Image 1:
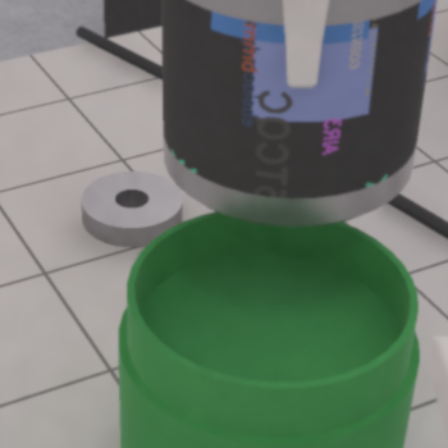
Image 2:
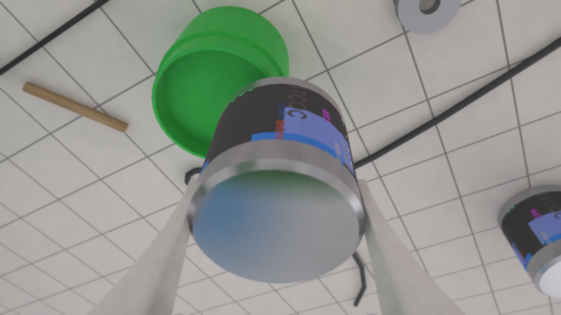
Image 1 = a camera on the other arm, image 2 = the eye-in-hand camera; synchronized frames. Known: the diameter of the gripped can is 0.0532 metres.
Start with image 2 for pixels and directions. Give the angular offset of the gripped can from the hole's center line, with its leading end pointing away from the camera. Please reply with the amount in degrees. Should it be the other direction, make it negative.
1
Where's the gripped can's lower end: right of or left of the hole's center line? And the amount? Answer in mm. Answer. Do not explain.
right, 29 mm
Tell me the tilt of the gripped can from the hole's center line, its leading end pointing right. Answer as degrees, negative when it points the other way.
1
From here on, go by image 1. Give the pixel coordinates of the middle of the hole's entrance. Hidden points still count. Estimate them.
[271, 288]
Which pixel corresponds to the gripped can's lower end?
[286, 161]
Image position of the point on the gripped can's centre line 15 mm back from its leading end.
[290, 99]
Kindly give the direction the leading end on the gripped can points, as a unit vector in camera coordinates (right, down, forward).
[0.02, 0.79, 0.61]
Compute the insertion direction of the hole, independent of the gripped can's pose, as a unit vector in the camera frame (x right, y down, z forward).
[0.01, 0.80, 0.61]
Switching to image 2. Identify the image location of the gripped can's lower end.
[282, 133]
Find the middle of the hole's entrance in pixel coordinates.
[217, 110]
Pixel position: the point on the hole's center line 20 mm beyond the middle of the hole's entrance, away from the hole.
[209, 135]
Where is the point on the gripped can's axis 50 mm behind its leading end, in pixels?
[276, 219]
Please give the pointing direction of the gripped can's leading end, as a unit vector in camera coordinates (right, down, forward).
[0.04, -0.59, 0.80]
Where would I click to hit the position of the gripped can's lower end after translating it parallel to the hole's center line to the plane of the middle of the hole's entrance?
[282, 118]
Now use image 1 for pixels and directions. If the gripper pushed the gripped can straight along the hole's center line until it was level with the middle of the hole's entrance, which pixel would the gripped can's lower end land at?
[282, 208]
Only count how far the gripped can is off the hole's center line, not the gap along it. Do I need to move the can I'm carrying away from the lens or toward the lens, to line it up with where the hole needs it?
I need to move it toward the lens.
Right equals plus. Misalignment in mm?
1 mm
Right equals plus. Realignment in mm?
-1 mm
